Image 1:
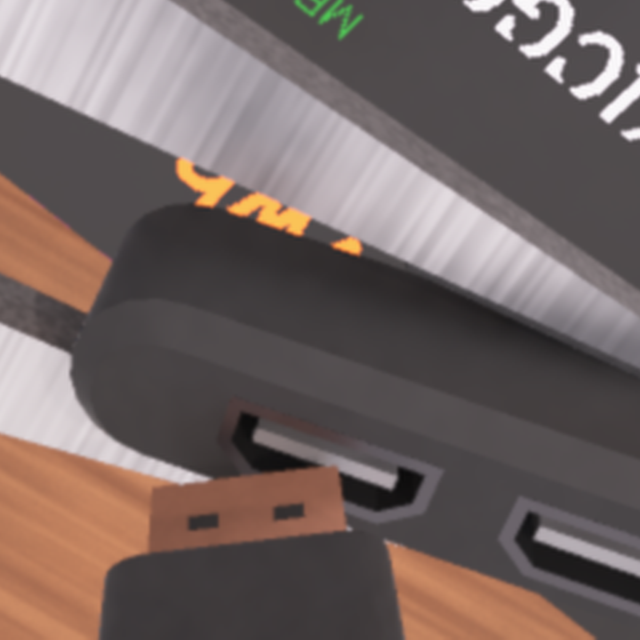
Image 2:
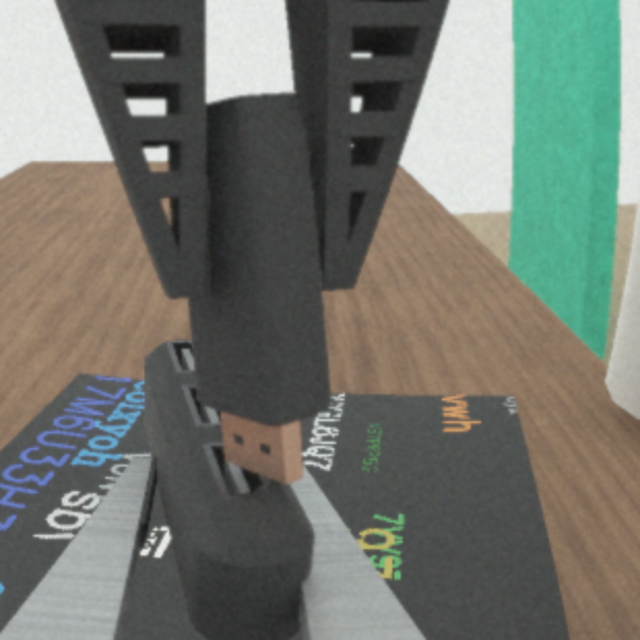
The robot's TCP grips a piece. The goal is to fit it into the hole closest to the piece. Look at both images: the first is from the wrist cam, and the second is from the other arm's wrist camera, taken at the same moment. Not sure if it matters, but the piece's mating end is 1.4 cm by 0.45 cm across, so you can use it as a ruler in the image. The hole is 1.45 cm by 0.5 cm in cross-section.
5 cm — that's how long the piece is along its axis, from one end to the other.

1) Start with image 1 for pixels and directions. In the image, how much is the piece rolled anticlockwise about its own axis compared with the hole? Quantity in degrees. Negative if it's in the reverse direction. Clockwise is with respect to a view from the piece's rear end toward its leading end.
23

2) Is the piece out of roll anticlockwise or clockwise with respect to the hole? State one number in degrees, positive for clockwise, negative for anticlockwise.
-23

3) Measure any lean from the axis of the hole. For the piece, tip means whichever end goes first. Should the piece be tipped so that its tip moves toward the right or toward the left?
Its tip should move toward the right.

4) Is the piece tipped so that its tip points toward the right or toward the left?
Its tip points toward the left.

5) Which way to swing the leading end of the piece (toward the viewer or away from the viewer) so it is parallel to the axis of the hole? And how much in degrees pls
toward, 3°

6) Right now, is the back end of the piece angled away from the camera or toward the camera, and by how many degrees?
Toward the camera, 3 degrees

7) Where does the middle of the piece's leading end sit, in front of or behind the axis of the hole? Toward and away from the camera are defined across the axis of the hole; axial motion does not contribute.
behind

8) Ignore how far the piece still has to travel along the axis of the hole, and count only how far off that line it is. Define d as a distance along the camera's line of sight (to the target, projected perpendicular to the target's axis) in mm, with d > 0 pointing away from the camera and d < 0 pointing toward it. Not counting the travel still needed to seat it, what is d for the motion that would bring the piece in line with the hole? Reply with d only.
-2.4
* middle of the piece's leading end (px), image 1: (248,497)
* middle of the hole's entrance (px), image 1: (323,466)
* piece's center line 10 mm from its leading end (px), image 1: (252,607)
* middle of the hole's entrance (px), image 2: (237,468)
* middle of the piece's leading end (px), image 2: (267,468)
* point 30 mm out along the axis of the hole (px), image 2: (243,266)
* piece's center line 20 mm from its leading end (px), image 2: (255,327)
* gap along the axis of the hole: 2.2 mm
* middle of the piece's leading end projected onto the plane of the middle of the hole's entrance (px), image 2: (267,482)
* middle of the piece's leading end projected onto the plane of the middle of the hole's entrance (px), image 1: (252,475)

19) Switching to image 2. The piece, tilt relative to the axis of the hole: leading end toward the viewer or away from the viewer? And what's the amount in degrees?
toward, 8°
